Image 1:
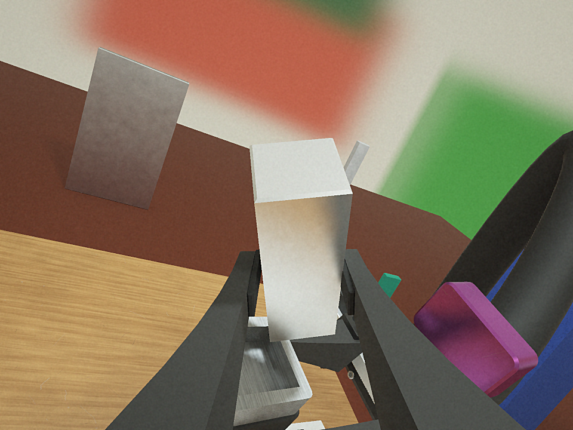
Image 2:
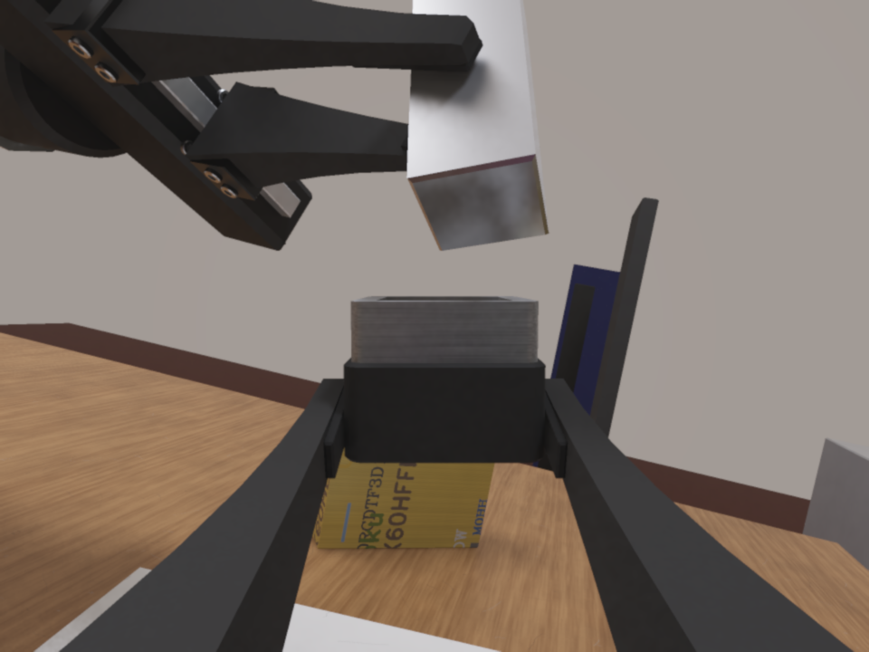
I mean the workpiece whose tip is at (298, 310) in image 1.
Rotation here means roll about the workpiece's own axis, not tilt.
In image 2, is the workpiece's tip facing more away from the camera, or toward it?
toward
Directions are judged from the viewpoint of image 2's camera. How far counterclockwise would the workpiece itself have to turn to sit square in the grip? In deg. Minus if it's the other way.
+6.4
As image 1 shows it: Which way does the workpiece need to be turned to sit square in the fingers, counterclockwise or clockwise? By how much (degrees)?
clockwise, 6.4°
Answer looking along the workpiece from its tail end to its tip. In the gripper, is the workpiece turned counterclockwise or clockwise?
counterclockwise
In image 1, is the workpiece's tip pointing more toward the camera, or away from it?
away
